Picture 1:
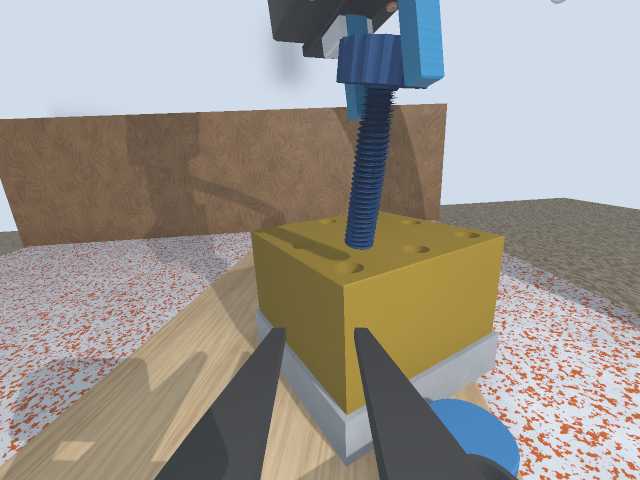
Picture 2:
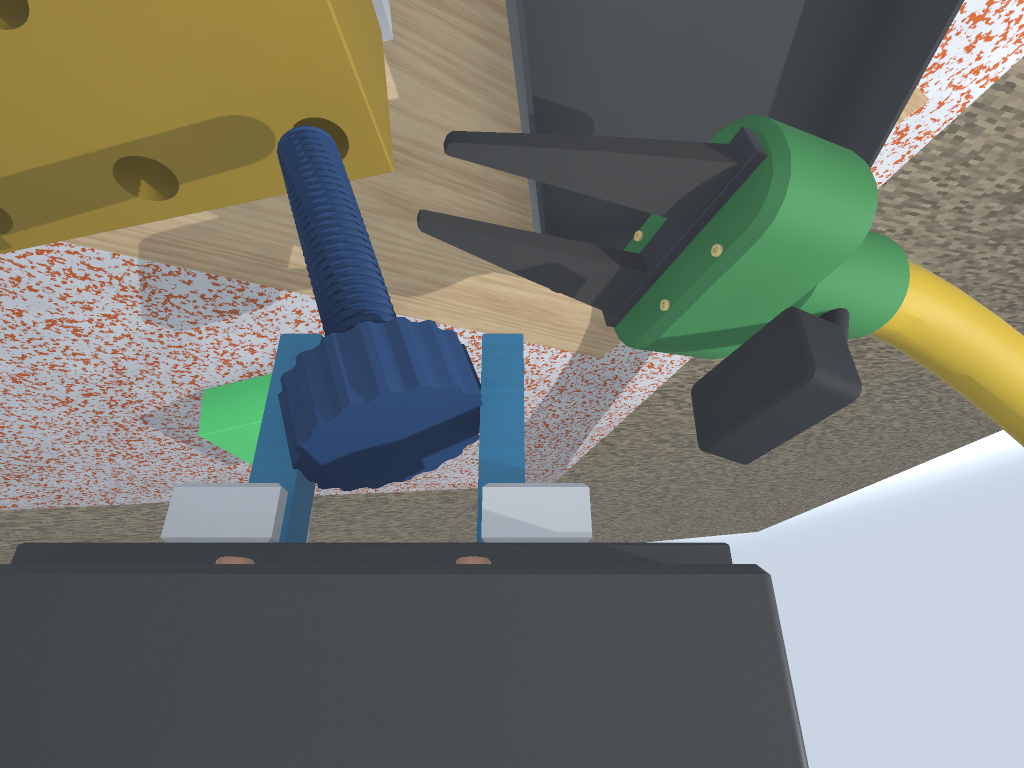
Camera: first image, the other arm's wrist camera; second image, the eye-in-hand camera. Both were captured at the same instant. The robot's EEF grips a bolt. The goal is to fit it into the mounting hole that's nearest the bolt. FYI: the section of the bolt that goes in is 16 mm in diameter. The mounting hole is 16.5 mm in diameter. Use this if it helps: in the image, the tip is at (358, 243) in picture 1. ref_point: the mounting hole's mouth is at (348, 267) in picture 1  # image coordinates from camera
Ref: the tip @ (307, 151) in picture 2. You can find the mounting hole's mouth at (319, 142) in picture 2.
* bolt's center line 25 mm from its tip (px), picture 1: (364, 199)
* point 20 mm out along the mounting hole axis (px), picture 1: (347, 231)
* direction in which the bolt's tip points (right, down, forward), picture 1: [-0.07, 0.89, 0.44]
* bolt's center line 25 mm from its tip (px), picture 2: (326, 213)
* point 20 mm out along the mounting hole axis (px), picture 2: (319, 191)
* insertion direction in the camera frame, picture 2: [-0.16, -0.87, 0.47]
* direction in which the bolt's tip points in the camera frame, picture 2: [-0.36, -0.81, 0.47]
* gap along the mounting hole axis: 12 mm
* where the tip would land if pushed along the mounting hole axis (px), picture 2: (307, 121)
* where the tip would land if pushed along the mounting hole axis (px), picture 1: (358, 264)
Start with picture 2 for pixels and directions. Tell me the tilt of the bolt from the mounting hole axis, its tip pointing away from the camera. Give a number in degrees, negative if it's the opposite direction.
5
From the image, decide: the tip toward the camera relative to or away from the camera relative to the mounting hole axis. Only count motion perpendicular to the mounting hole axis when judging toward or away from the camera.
toward
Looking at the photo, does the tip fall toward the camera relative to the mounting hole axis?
yes
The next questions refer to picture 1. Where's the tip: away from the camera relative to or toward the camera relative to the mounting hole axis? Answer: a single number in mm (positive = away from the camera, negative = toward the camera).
5
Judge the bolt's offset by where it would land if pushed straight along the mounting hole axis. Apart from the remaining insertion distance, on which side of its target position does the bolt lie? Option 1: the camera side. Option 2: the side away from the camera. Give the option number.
2
